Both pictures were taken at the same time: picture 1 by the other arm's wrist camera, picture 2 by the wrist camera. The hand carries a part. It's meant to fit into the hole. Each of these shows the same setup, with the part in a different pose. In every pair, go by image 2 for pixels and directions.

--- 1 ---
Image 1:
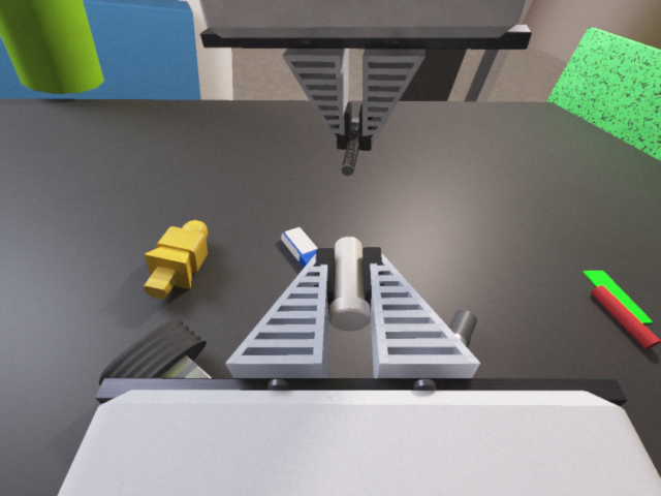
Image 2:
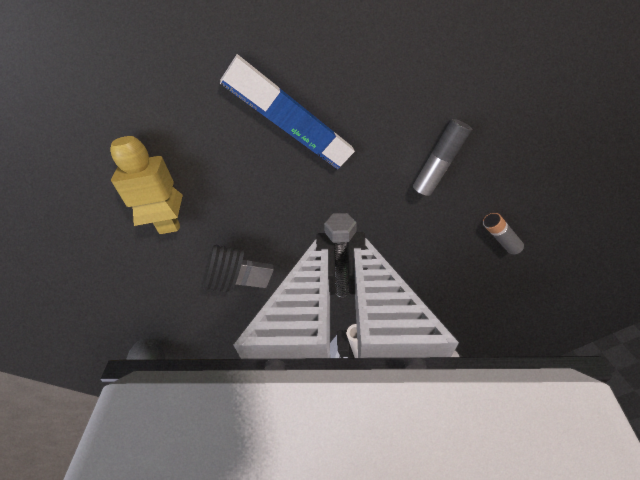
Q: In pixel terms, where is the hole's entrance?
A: [355, 332]
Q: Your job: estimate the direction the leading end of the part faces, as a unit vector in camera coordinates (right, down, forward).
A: [0.06, 0.67, 0.74]

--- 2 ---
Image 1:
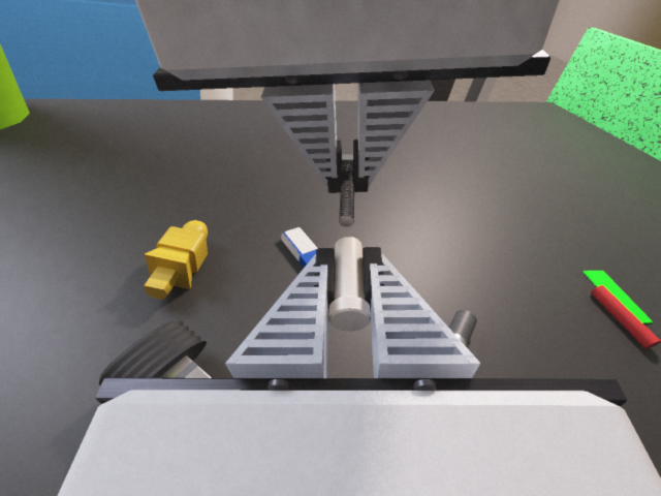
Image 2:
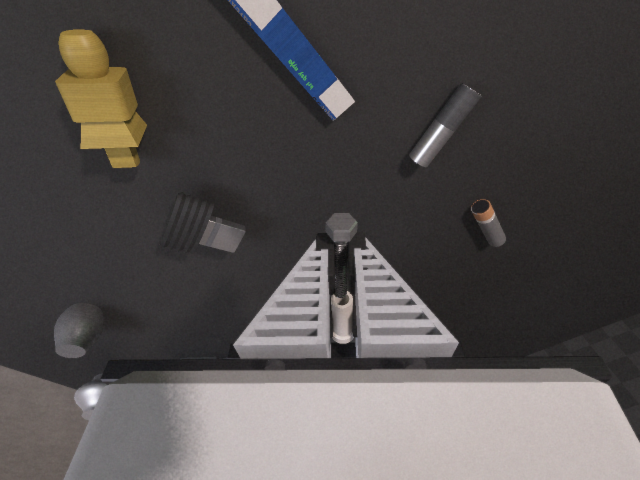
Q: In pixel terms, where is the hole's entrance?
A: [341, 298]
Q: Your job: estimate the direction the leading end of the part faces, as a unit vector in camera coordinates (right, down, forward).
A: [0.03, 0.69, 0.73]

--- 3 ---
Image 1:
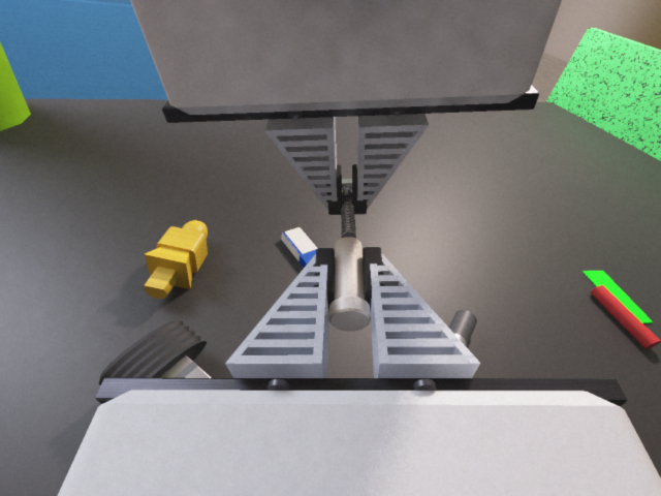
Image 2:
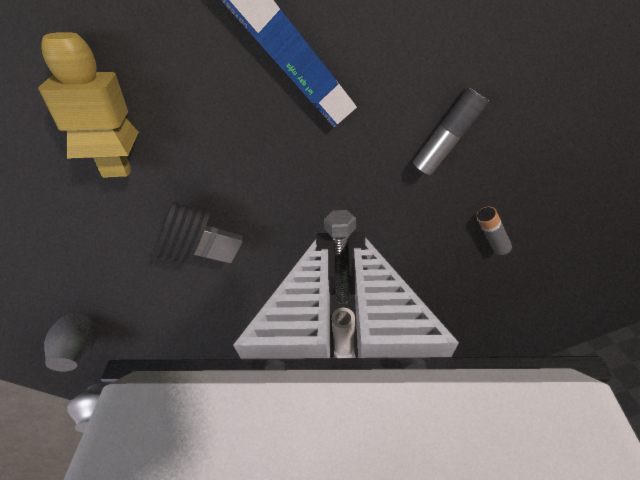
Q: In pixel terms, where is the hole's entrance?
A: [343, 317]
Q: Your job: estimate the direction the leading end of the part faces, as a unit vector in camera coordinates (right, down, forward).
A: [0.07, 0.77, 0.63]

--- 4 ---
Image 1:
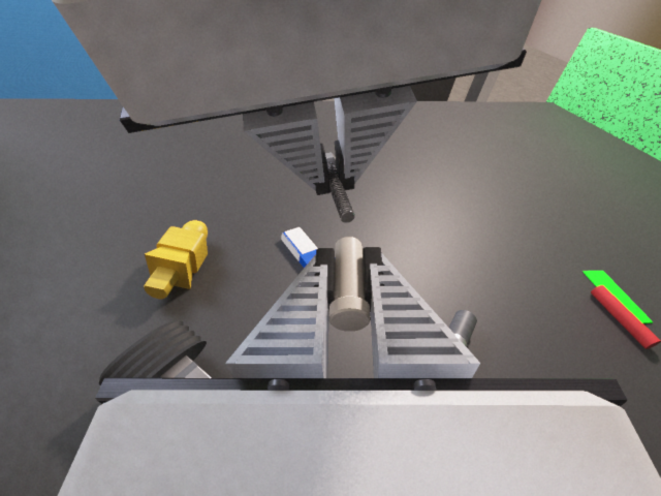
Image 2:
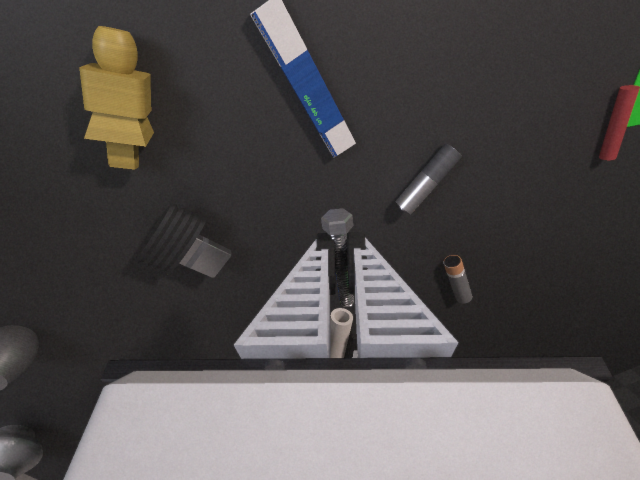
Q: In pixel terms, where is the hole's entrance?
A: [341, 316]
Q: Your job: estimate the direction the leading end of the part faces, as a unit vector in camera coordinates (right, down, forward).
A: [0.13, 0.81, 0.57]

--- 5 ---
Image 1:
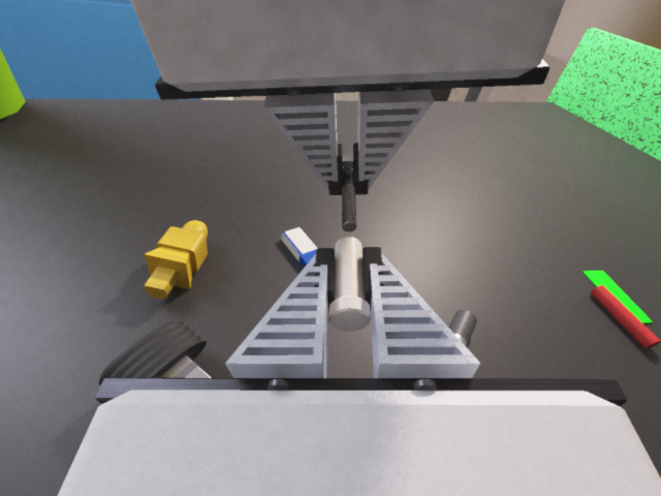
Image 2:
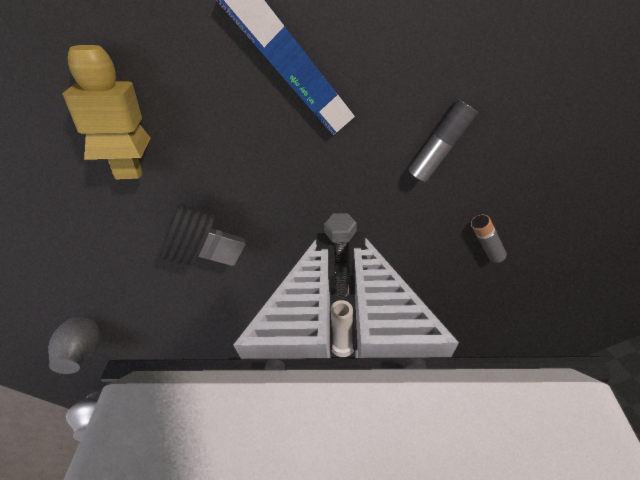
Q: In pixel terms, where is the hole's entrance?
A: [341, 309]
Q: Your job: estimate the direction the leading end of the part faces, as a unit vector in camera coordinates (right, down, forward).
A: [0.06, 0.67, 0.74]
